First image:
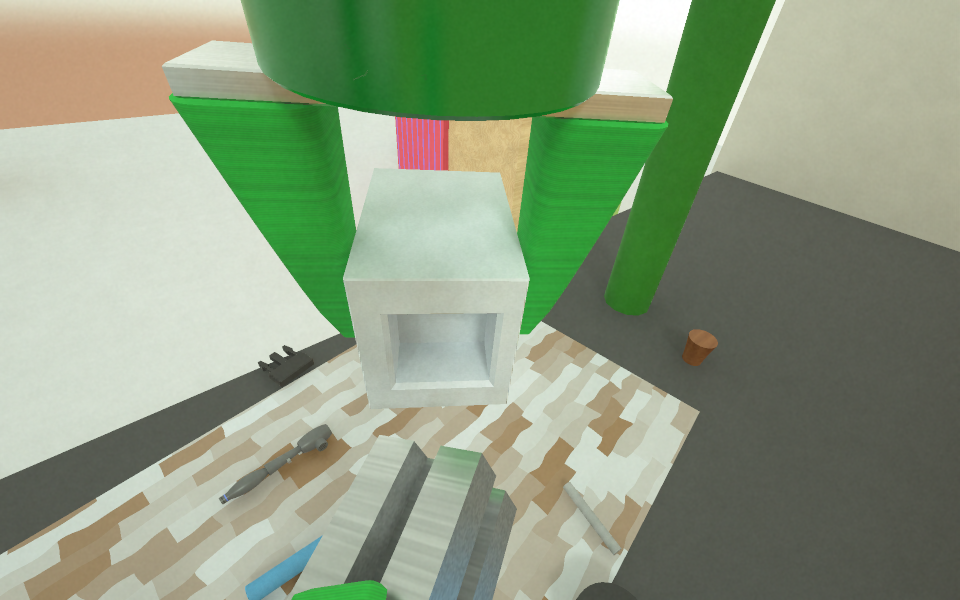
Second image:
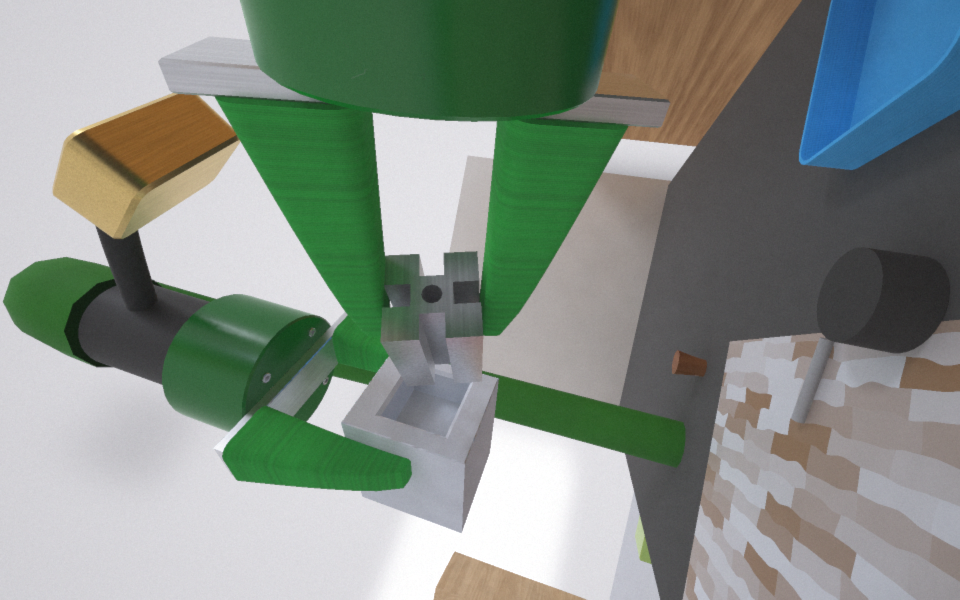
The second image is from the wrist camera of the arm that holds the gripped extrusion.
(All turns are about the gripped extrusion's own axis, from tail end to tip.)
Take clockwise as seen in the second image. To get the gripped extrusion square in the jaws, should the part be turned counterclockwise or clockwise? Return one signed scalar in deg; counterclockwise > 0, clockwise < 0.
-1
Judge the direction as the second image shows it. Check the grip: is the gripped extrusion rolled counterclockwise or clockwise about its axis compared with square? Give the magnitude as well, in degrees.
1 deg counterclockwise
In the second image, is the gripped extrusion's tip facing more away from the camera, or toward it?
Away
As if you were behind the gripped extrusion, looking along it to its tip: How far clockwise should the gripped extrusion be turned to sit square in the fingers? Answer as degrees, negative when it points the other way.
1
